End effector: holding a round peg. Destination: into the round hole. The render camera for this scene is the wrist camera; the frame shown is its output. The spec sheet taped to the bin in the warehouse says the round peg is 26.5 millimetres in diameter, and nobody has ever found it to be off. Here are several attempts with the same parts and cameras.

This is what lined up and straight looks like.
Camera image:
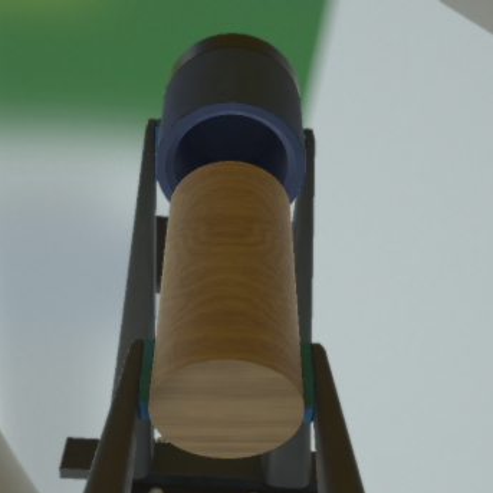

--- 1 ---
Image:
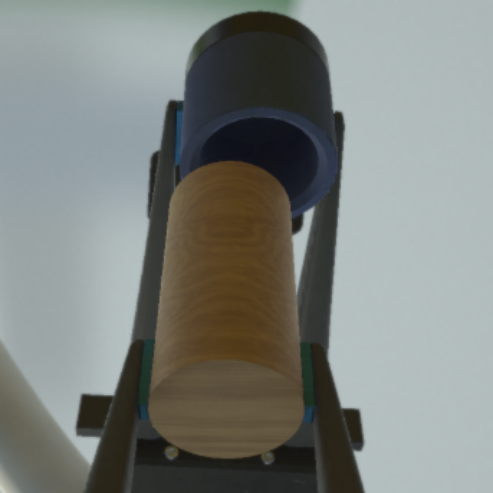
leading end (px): [229, 213]
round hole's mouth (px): [258, 171]
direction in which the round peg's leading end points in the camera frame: [0.03, -0.73, 0.68]

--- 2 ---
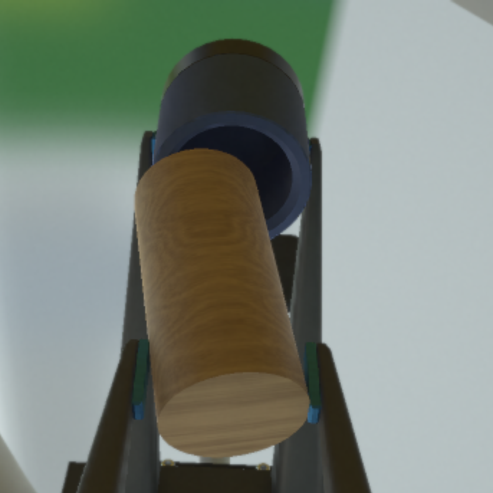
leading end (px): [195, 199]
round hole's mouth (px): [231, 185]
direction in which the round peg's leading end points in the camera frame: [-0.13, -0.79, 0.59]

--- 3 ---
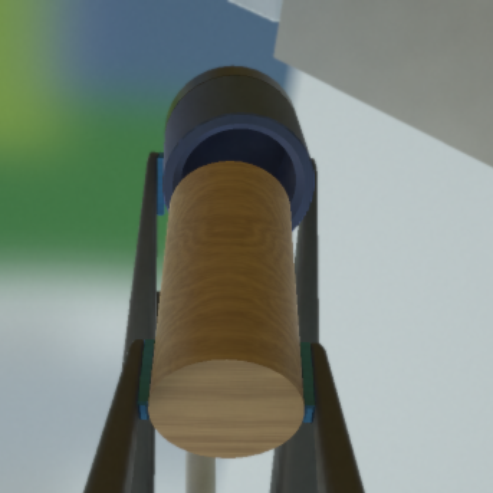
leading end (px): [229, 213]
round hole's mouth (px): [238, 188]
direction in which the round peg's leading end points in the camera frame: [0.03, -0.73, 0.68]

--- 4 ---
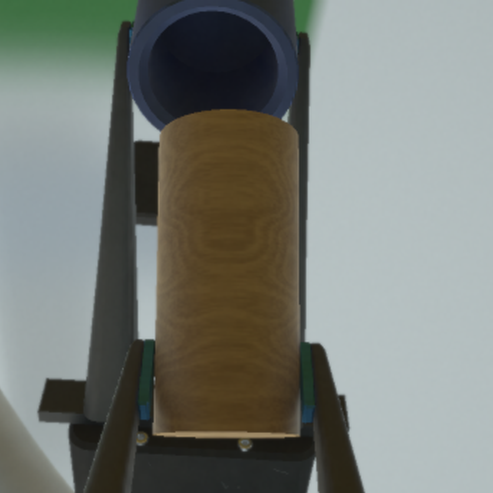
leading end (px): [228, 140]
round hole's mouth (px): [212, 78]
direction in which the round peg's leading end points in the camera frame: [0.01, -0.99, 0.14]

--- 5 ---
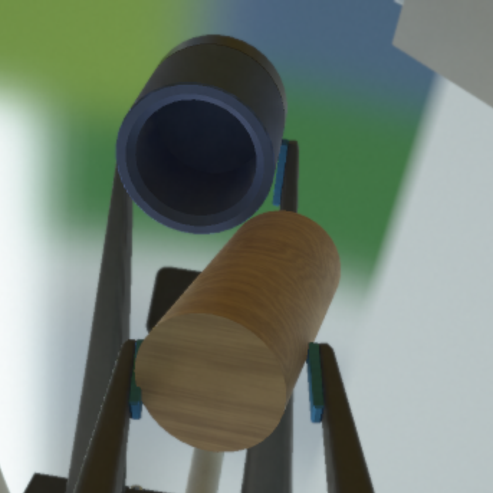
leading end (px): [282, 267]
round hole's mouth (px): [194, 163]
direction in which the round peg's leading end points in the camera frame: [0.30, -0.45, 0.84]
